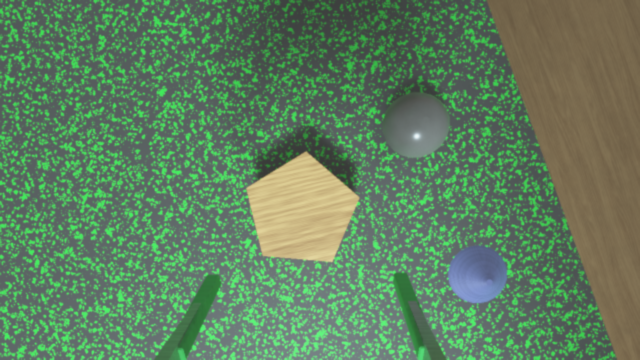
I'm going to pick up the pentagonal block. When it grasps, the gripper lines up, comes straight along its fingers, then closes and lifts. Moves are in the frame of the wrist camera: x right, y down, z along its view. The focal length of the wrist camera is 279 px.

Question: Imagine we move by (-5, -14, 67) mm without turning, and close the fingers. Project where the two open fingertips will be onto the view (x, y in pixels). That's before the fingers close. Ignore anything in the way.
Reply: (246, 228) and (362, 227)

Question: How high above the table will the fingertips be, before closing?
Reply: 5 mm

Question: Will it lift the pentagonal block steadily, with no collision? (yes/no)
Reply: yes

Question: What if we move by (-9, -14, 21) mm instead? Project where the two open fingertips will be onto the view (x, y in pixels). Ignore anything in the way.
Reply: (217, 243) and (367, 241)

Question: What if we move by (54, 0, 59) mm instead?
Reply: (324, 250) and (446, 248)

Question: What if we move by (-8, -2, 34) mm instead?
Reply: (227, 257) and (366, 255)

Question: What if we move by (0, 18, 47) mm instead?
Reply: (245, 281) and (374, 280)

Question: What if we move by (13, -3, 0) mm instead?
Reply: (246, 272) and (418, 270)

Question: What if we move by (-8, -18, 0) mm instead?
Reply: (205, 244) and (377, 242)
